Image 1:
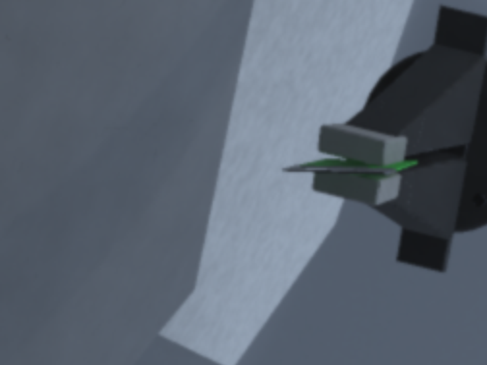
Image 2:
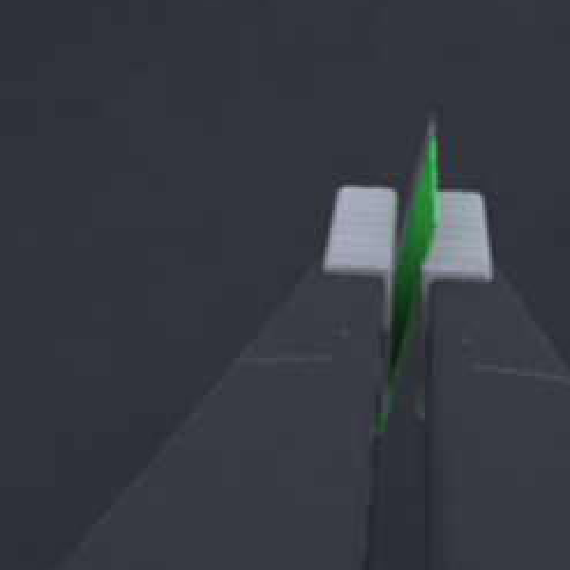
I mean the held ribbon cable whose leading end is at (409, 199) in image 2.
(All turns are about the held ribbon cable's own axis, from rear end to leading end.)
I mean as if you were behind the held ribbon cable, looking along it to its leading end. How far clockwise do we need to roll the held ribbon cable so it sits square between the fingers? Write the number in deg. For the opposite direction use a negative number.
-11.4
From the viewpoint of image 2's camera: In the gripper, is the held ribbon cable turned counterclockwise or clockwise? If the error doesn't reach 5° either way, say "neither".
Clockwise
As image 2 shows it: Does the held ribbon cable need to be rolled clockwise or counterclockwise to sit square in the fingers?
Counterclockwise
